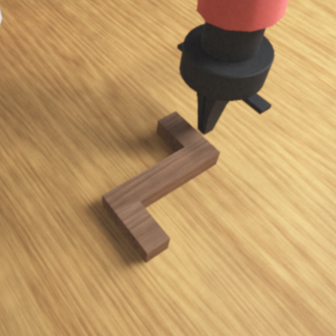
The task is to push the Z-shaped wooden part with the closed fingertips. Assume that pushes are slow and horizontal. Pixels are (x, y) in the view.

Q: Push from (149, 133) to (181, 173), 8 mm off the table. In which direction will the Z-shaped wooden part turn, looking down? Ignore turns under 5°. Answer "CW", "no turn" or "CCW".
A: CW
